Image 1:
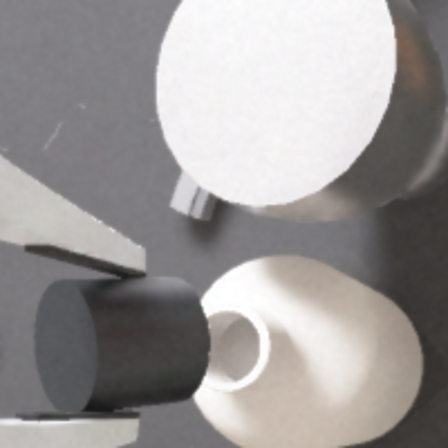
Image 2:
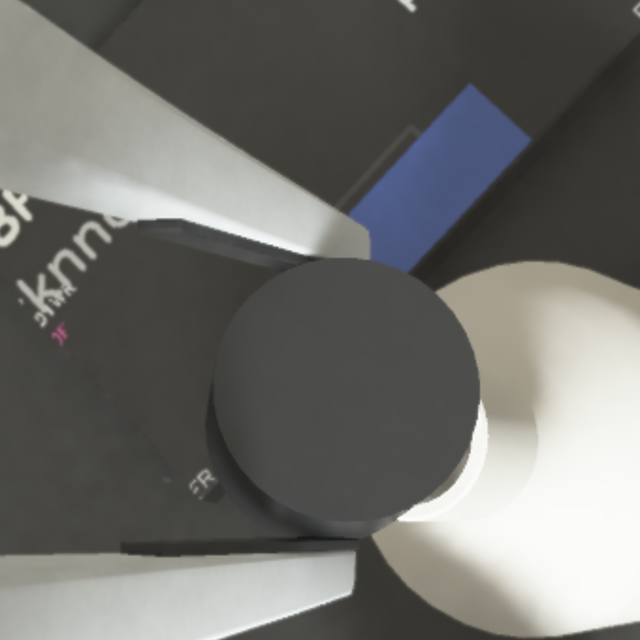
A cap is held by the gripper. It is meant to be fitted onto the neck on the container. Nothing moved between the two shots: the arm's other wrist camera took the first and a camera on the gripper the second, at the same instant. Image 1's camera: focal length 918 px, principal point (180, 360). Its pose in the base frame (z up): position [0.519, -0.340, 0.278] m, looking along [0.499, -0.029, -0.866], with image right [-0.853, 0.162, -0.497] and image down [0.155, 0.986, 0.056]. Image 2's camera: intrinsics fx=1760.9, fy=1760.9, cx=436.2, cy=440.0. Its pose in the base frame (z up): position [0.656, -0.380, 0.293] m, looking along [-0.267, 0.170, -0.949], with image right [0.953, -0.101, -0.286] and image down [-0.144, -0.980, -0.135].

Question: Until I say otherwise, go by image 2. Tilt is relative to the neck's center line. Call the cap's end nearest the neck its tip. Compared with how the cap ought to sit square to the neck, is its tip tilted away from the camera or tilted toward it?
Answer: Away from the camera
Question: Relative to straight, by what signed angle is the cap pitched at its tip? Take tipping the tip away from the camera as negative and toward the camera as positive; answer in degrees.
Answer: -32°
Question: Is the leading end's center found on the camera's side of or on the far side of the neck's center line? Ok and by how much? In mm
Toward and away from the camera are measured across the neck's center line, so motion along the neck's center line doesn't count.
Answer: 1 mm to the camera's side
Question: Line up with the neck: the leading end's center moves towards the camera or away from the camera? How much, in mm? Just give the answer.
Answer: 1 mm away
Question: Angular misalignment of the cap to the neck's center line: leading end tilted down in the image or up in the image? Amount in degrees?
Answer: 9° down
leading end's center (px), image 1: (174, 339)
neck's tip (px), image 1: (226, 347)
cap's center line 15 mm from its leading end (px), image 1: (100, 345)
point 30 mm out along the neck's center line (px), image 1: (164, 337)
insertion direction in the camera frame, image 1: [0.40, 0.04, 0.92]
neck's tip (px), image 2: (408, 436)
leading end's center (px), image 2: (323, 428)
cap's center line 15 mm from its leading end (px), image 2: (339, 402)
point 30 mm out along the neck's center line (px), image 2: (274, 422)
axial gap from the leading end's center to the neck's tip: 23 mm
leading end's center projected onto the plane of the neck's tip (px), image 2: (419, 438)
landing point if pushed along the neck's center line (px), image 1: (219, 346)
